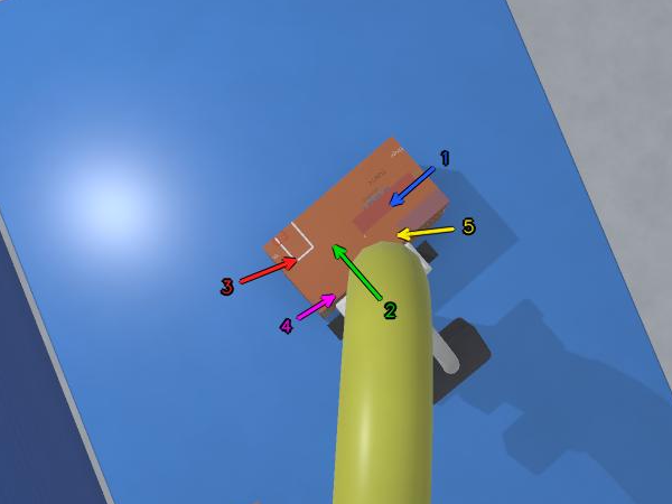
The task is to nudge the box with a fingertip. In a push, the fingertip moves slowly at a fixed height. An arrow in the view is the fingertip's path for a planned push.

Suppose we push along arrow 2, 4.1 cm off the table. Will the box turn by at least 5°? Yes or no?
Yes
